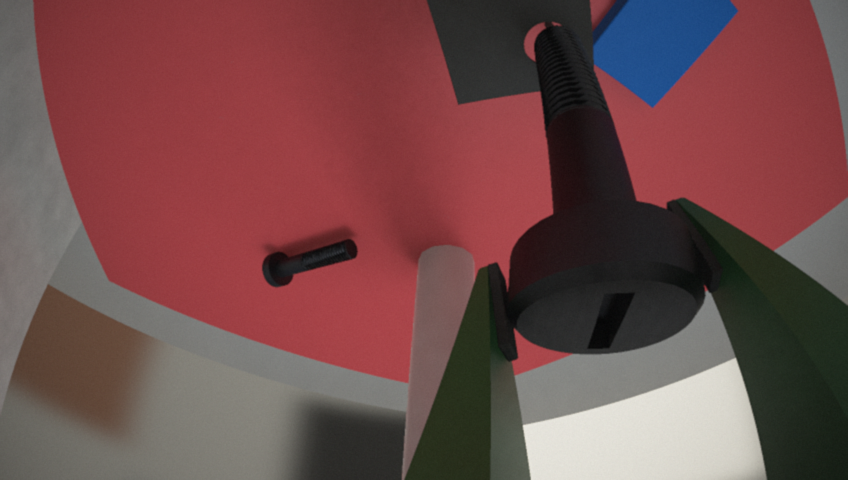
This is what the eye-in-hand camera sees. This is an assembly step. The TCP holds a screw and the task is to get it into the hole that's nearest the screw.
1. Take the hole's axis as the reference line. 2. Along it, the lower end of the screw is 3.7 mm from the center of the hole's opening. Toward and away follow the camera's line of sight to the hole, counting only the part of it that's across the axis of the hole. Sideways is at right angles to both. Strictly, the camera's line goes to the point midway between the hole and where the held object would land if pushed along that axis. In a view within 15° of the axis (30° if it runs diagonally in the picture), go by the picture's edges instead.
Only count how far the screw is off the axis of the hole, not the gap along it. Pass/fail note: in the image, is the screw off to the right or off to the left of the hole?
Off to the right

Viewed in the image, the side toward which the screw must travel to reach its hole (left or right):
Left
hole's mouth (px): (548, 44)
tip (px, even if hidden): (557, 46)
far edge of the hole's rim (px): (560, 63)
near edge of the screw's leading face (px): (546, 28)
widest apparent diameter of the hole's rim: 48 px
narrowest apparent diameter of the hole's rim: 44 px
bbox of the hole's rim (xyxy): [524, 21, 572, 66]
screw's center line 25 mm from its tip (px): (566, 75)
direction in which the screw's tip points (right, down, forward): [0.17, -0.81, 0.56]
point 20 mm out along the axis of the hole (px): (560, 65)
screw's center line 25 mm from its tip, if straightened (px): (574, 73)
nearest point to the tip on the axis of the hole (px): (550, 48)
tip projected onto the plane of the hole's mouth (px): (555, 43)
